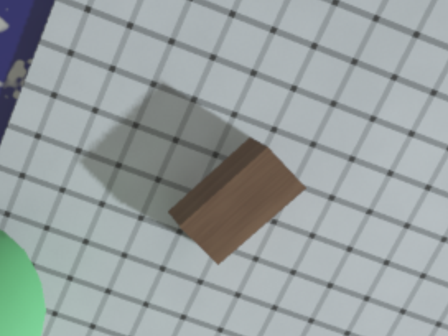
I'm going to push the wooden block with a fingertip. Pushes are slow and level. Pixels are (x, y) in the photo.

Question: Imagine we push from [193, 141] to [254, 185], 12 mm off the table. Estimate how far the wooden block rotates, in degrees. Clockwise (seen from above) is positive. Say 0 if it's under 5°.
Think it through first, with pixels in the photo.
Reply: In the photo, it goes mostly right.
The center of mass is at [234, 200]. Projected to the push's height, it's at [237, 203].
The push's line passes above the center of mass.
Pushing right, above the center of mass, turns it clockwise.
Answer: 46
